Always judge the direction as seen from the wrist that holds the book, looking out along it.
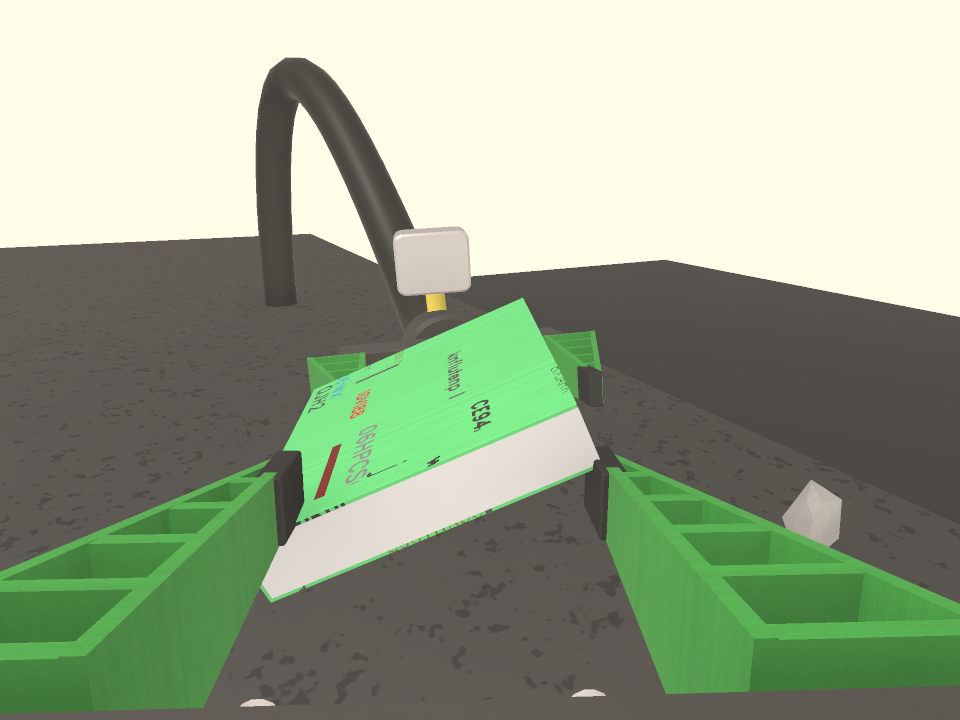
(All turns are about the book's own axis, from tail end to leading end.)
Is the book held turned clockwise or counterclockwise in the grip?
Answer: counterclockwise

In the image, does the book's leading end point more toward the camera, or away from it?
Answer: away

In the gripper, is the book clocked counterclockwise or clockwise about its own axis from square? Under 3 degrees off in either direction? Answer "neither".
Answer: counterclockwise
